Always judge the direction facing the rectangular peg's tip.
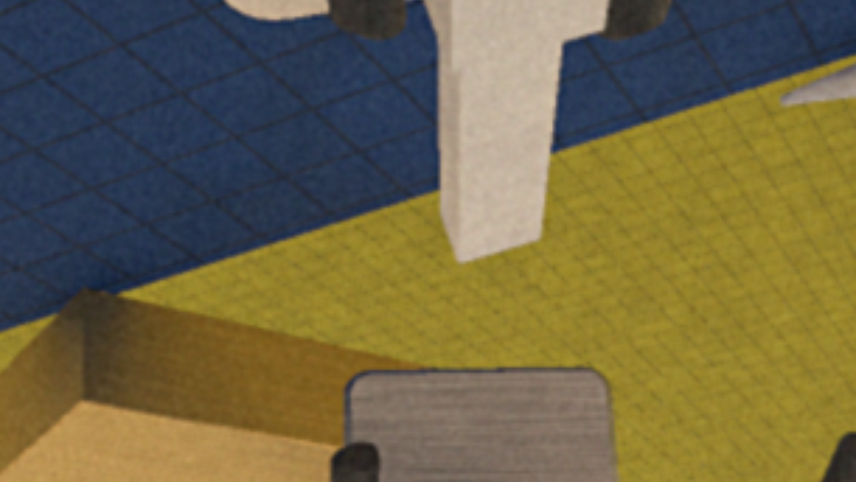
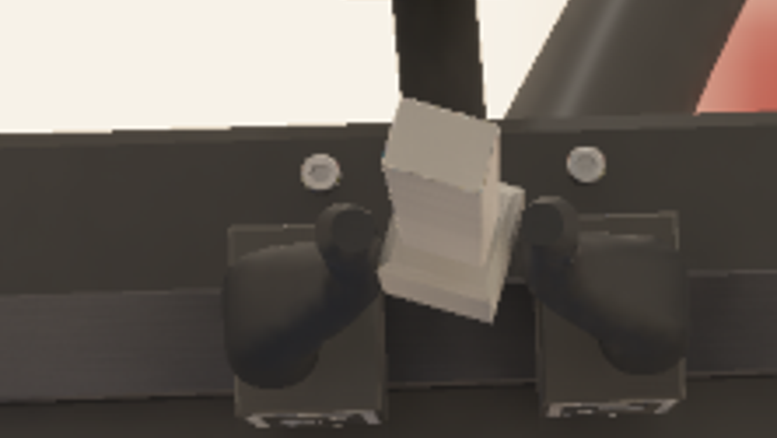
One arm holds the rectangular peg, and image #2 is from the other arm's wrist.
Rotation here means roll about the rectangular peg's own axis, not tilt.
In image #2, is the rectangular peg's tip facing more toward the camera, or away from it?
toward

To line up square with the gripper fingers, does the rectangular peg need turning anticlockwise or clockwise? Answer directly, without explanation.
anticlockwise
